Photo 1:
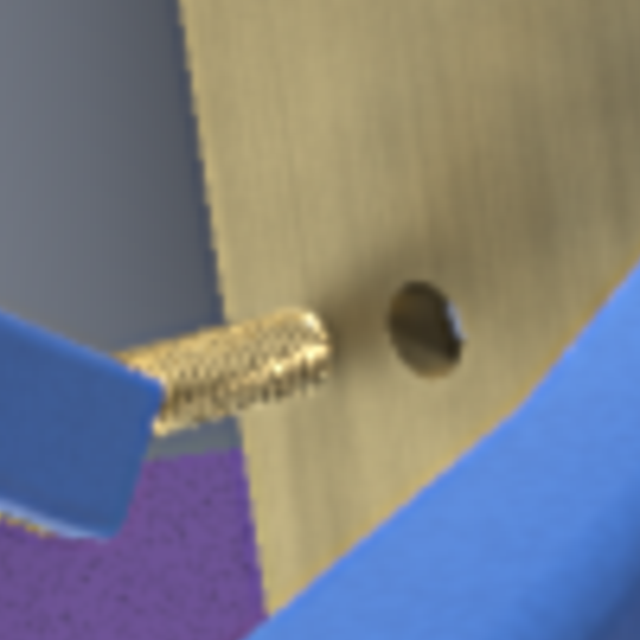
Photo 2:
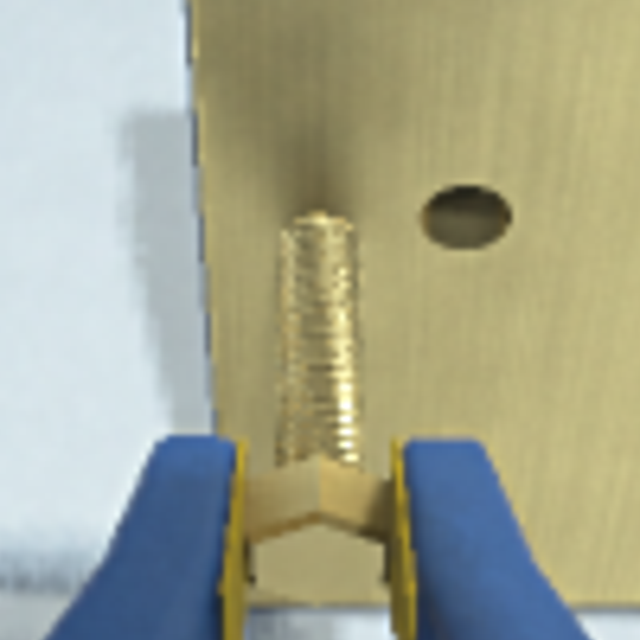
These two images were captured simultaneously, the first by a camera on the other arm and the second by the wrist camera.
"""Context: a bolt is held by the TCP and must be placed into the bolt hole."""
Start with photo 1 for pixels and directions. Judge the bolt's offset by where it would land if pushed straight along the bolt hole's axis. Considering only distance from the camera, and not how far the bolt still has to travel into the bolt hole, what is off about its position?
It is too far from the camera

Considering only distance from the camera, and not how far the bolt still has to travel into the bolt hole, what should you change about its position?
Move it closer to the camera

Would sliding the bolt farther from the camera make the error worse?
Yes
